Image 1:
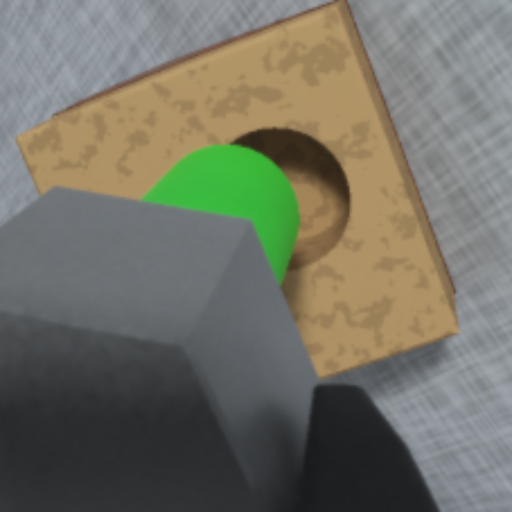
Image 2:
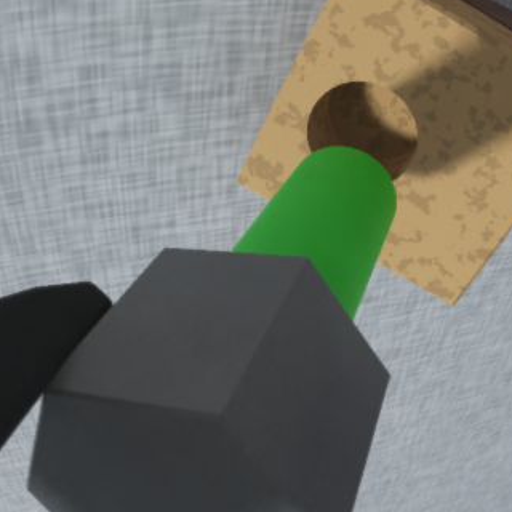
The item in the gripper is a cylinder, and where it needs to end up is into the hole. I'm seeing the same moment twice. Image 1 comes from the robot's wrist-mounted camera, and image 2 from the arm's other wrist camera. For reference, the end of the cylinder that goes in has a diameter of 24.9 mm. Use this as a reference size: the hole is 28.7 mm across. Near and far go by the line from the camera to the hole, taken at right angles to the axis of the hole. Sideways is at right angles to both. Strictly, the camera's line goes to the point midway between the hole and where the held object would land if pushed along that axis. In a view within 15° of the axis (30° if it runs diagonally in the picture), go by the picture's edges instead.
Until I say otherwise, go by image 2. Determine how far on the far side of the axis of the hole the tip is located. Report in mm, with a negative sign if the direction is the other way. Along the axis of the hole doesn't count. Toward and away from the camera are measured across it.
+5.1
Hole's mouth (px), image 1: x=276, y=200
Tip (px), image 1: x=227, y=216
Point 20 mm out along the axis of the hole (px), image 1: x=262, y=230
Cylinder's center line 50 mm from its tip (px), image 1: x=158, y=328
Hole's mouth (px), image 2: x=361, y=136
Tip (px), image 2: x=342, y=198
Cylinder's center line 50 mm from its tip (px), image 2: x=271, y=322
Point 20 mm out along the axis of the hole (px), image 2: x=342, y=164
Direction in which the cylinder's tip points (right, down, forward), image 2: [0.13, -0.51, 0.85]
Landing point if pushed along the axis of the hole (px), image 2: x=365, y=160
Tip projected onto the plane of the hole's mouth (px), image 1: x=248, y=182
